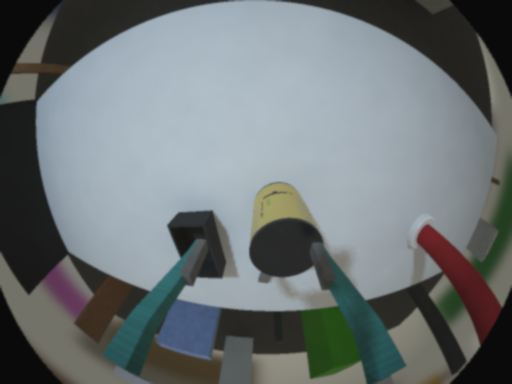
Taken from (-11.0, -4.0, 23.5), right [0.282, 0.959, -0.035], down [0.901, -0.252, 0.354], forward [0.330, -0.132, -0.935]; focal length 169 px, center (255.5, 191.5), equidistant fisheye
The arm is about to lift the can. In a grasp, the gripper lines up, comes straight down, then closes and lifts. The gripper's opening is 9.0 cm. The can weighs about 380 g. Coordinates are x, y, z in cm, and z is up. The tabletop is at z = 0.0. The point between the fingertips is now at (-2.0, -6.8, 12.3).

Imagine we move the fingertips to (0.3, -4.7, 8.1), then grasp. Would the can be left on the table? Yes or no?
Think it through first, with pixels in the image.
Open fingertips: (242, 235) and (321, 235)
Their height above the table: 8.1 cm
Way in: clear.
The fingers overlap it by 2.9 cm from their tips.
Width at the pads: 7.3 cm
Once gripped, the pads press on it head-on.
Weight: about 380 g
Center of mass: (281, 223), 0.1 cm horizontally from the middle of where it's gripped
The pads can hold that.
Answer: No

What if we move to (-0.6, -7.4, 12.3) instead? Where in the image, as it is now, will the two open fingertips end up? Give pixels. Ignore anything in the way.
(208, 257) and (305, 261)

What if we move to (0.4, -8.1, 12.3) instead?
(206, 265) and (300, 269)

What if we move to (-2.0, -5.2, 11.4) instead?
(225, 236) and (324, 237)

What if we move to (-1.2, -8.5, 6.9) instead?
(209, 225) and (286, 228)

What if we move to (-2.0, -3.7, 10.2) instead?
(242, 225) and (334, 226)

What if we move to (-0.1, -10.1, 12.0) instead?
(188, 262) and (278, 269)

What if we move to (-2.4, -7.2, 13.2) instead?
(199, 249) and (308, 253)

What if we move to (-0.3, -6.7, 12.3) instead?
(216, 259) and (313, 261)
